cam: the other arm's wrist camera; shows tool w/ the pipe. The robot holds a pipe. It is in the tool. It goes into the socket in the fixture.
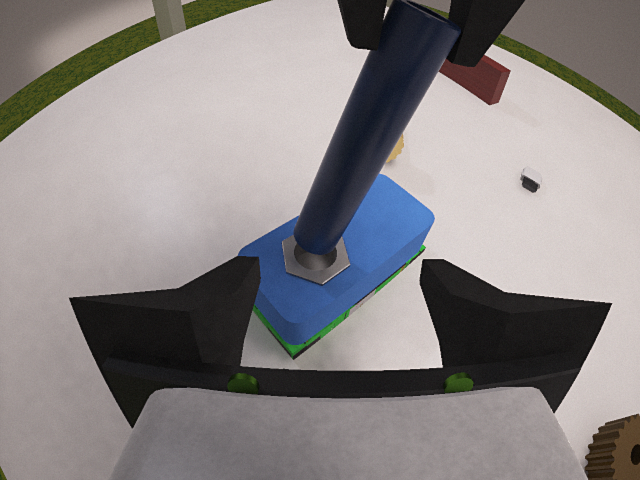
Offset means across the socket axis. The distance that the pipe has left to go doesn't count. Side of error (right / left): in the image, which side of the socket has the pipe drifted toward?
Left
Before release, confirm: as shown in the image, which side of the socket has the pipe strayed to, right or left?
Left
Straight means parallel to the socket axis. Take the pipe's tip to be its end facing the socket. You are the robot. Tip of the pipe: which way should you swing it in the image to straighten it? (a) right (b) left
a
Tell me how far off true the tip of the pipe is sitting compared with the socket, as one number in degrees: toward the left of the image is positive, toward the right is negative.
13°
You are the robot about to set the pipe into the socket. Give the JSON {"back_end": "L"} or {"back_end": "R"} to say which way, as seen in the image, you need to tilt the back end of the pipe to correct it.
{"back_end": "L"}
